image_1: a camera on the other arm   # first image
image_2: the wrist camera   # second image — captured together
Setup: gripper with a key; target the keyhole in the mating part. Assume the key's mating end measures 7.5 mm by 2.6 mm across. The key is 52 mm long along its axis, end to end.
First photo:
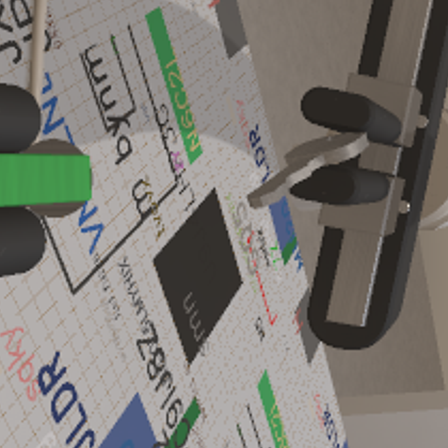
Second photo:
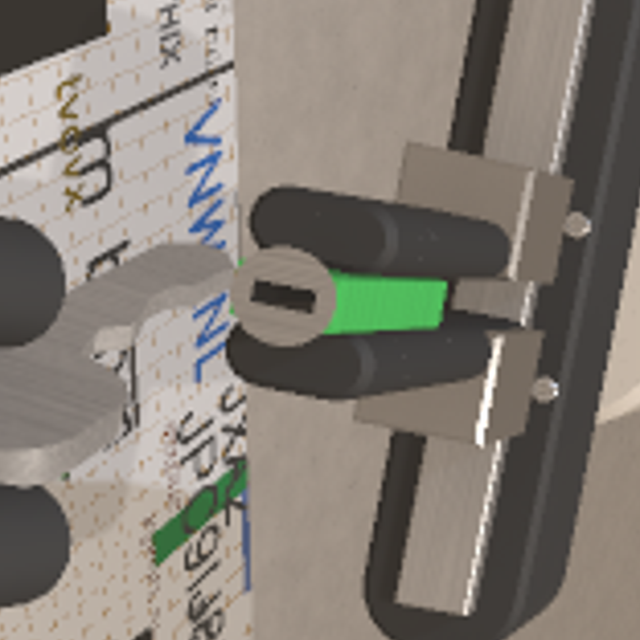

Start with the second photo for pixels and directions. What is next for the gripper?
Tilt the key's rear end 18° toward the top of the picture and 3° to the near side, pivoting on its leading end. Twist it 9° counterclockwise, as seen from its rear end. Shift the key 4.4 mm toward the bottom of the picture and 12.1 mm to the far side. Then slide it straight in.
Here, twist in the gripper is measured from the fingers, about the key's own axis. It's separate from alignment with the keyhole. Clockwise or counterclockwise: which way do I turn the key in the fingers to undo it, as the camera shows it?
counterclockwise
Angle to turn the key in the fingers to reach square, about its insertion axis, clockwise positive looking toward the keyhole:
-22°
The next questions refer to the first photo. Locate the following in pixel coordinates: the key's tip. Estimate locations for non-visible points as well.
[257, 202]
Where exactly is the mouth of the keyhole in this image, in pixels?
[53, 178]
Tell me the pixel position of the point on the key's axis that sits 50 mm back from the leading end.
[338, 141]
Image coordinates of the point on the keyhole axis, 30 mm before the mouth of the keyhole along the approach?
[160, 175]
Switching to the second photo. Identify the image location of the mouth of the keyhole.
[283, 296]
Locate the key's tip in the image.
[212, 257]
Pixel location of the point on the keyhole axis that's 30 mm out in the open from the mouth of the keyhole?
[175, 296]
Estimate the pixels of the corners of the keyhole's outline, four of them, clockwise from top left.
[254, 278], [317, 291], [313, 314], [250, 301]
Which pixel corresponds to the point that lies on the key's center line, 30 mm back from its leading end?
[47, 351]
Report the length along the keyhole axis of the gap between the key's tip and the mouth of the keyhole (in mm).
48.3 mm
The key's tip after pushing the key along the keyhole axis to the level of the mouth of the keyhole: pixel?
[378, 266]
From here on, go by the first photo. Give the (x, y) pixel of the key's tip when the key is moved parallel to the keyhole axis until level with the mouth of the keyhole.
[119, 216]
